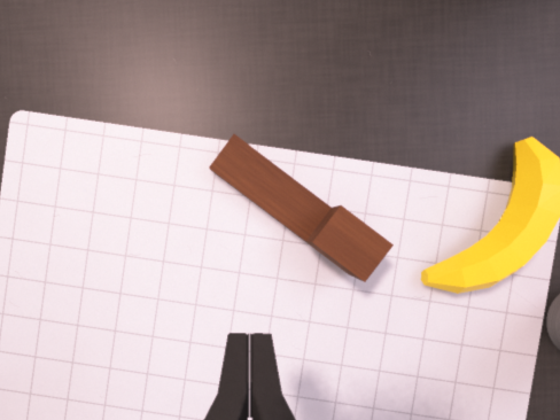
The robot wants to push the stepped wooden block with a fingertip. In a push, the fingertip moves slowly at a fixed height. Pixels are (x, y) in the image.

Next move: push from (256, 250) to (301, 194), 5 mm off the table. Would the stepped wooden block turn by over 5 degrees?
Yes

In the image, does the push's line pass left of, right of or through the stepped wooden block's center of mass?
Left of it

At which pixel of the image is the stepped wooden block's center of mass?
(315, 221)

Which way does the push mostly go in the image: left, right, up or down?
up
